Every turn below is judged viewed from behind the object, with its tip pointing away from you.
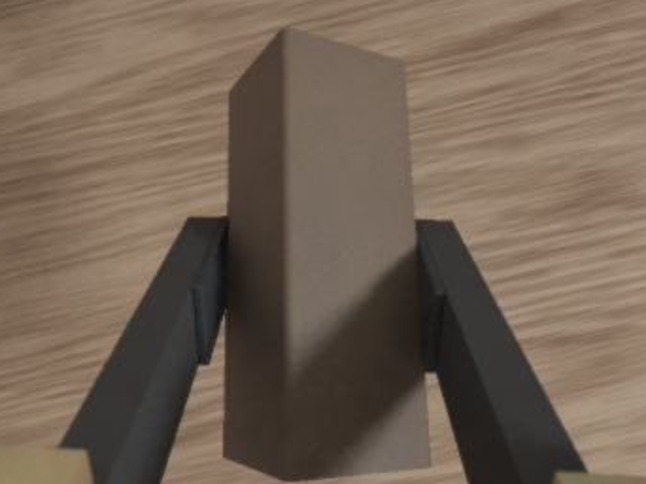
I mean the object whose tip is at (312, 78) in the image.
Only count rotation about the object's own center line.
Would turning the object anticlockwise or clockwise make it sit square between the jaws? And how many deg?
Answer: 29.8° anticlockwise
